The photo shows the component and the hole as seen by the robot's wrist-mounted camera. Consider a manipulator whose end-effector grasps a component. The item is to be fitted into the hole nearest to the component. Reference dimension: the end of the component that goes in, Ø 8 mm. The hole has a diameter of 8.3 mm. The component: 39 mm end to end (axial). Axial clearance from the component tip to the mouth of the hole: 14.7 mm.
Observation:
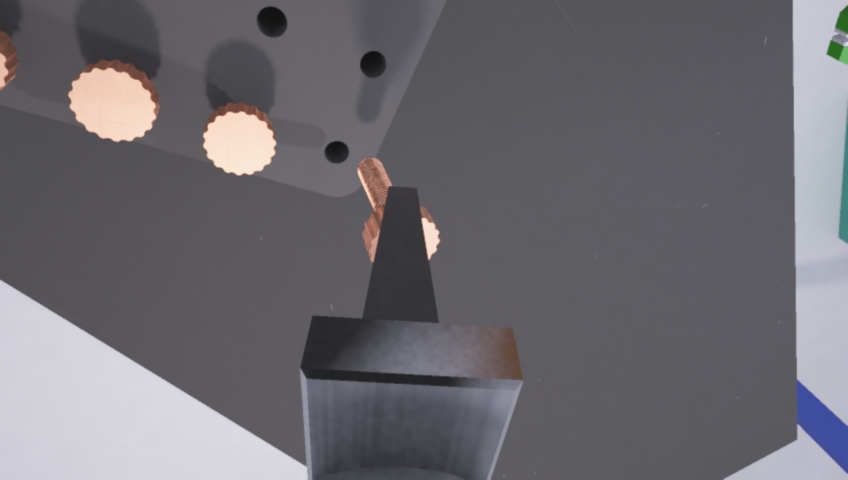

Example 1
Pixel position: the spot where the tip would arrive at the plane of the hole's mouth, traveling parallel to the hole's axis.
[361, 147]

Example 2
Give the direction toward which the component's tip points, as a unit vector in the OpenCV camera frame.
[-0.32, -0.63, 0.71]

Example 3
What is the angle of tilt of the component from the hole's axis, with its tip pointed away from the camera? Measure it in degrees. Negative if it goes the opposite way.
-6

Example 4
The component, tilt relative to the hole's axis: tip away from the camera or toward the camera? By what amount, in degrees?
toward, 6°

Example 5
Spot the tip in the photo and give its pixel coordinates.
[369, 167]

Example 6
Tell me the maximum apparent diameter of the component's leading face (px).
24 px

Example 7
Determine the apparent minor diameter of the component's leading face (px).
20 px

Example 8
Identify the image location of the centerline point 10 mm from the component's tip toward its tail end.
[377, 185]

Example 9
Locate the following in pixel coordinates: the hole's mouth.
[336, 152]
